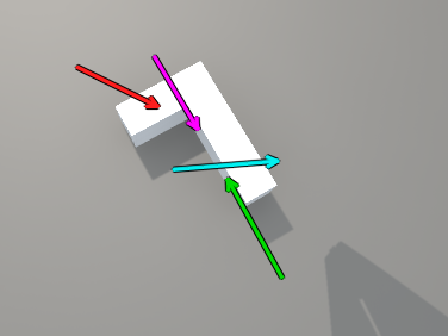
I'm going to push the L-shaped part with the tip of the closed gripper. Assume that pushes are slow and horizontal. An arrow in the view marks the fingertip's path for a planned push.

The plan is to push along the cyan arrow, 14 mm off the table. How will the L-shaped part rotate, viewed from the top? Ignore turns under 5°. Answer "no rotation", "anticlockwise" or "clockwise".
anticlockwise
